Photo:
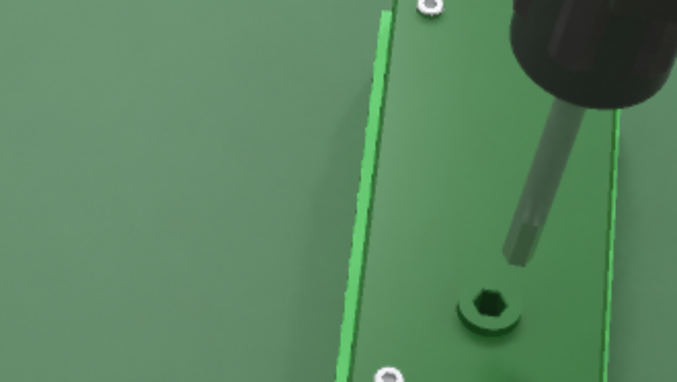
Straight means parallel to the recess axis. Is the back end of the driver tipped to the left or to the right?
right
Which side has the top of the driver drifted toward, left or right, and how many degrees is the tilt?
Right, 4.7°
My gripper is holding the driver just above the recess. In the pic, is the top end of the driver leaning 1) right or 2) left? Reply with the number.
1
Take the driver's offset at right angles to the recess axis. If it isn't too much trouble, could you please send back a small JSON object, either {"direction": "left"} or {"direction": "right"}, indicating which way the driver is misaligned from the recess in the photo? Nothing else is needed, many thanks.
{"direction": "right"}
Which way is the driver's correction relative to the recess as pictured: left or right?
Left
